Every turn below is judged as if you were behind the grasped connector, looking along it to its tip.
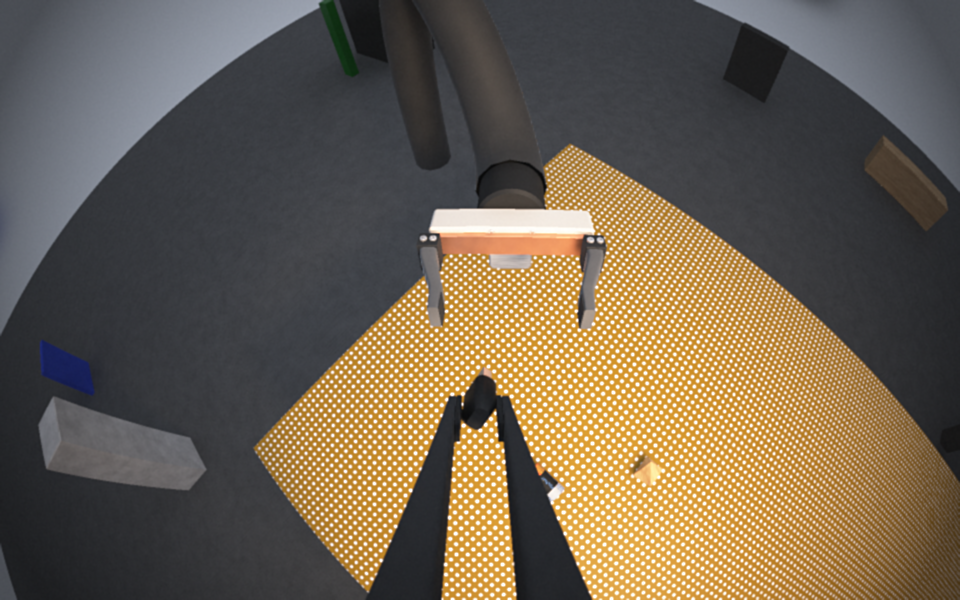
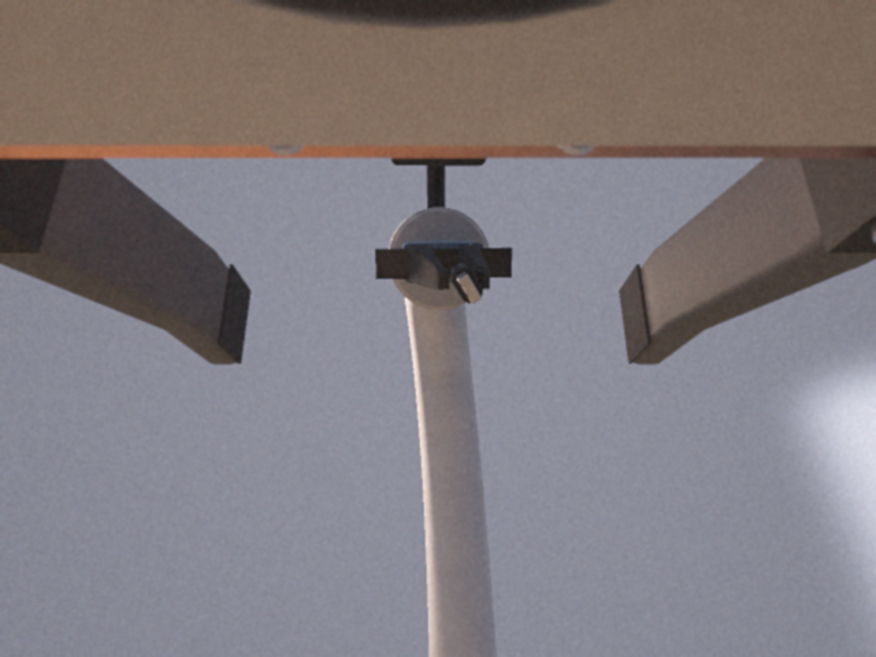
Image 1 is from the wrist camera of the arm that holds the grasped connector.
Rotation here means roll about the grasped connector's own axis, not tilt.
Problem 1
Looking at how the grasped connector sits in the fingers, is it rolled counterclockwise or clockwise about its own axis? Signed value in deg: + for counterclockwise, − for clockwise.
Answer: -31
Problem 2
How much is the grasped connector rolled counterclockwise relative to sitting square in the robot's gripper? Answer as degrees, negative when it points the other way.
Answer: -31
